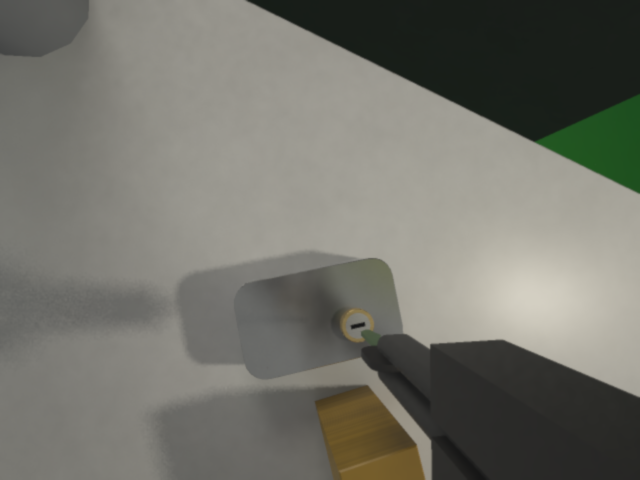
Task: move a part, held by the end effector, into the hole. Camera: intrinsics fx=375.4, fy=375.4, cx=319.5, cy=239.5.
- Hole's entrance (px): (358, 325)
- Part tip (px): (366, 331)
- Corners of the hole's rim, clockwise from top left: (350, 325), (364, 321), (365, 326), (351, 329)
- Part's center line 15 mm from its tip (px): (376, 339)
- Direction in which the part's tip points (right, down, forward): [-0.15, -0.01, 0.99]
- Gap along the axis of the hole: 20.2 mm
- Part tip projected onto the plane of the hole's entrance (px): (356, 324)
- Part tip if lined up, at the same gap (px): (368, 332)

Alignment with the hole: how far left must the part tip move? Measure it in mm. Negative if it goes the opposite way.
-0.6

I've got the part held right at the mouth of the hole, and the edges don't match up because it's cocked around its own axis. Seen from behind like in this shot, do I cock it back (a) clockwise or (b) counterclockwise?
b

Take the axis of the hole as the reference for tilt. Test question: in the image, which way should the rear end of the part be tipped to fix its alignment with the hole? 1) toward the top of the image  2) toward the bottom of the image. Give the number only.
1

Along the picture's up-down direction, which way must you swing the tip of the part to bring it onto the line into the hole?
Downward
